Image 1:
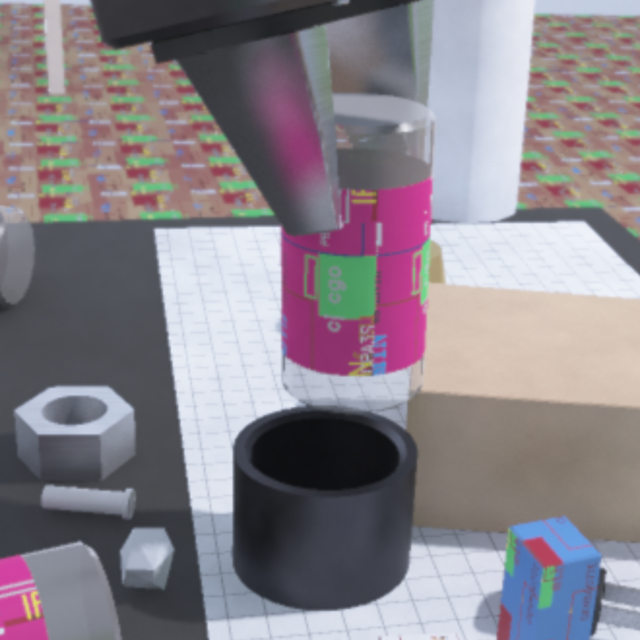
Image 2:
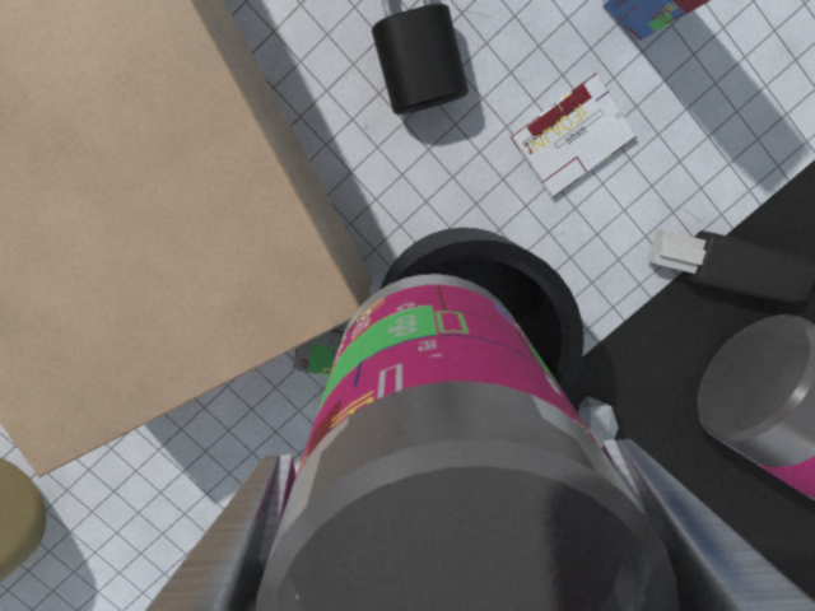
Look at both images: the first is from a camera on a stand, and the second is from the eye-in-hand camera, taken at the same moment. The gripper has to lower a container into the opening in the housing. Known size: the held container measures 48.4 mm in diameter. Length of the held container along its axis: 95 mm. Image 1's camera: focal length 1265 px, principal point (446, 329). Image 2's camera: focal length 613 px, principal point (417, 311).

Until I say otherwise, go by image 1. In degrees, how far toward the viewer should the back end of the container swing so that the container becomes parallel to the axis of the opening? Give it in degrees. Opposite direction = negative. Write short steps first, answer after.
If it were straight, the container would be seen about 63° from end-on
It's seen about 65° from end-on
Its back end leans 65 - 63 = 2° away from the viewer, so its leading end points toward the viewer
So: 2
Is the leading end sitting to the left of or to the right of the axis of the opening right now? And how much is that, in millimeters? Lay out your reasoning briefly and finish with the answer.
Leading end at (352, 384), opening at (326, 448)
Gap along the axis ≈ 18.4 mm
Pushed straight in, it lands at (350, 431)
Its miss has a component of 23.5 px to the right
Scale that way ≈ 2.93 px/mm
Offset = 23.5 / 2.93 = 8.0 mm
So: right, 8.0 mm
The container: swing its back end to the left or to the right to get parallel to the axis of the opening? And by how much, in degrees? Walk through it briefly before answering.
Leading end at (352, 384)
50 mm back along its center line: (355, 245)
If it were straight, that would be at (359, 247)
The difference has a component of 3.8 px to the left
At about 3.08 px/mm, that's 3.8 / 3.08 = 1.2 mm
Its back end leans asin(1.2 / 50) = 1° that way, so its leading end points to the right
So: right, 1 degree
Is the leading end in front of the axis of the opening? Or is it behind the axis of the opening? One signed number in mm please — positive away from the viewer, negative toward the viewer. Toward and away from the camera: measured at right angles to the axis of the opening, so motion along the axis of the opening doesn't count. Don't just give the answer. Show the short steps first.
Image 1: leading end at (352, 384), opening at (326, 448)
Image 2: leading end at (431, 363), opening at (477, 346)
Let g be the gap along the axis, d the offset away from image 1's camera, and s the offset to the right in image 1
s ≈ 8.0 mm
In image 1 it looks 21.9 mm out along the axis: 0.87 g + 0.5 d - 0.01 s = 21.9
In image 2 it looks -12.8 mm across the axis (right is positive): -0.99 d - 0.1 s = -12.8
Solving: g = 18.3 mm, d = 12.1 mm
So: 12.1
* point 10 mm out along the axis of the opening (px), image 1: (327, 422)
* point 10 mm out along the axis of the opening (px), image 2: (482, 356)
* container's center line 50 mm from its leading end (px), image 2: (443, 454)
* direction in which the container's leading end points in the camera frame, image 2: [-0.02, -0.25, 0.97]
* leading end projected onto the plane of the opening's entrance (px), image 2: (428, 345)
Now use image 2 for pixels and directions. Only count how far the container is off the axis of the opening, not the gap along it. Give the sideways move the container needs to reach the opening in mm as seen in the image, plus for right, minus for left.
+13.6 mm
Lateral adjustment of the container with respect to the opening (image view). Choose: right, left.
Right
